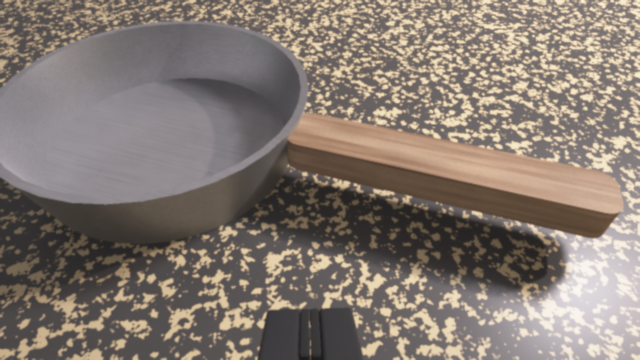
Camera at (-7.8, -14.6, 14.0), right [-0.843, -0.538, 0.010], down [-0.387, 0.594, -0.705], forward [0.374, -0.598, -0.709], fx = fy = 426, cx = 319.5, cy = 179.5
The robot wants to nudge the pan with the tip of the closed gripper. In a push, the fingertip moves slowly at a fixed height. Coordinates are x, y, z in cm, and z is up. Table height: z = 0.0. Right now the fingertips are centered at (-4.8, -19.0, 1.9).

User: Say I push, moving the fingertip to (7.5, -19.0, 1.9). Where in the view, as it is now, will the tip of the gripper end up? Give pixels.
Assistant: (51, 181)

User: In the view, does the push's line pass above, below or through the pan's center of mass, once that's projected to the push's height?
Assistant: Below it

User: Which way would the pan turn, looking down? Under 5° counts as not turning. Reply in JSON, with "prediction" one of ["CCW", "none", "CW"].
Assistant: {"prediction": "CW"}
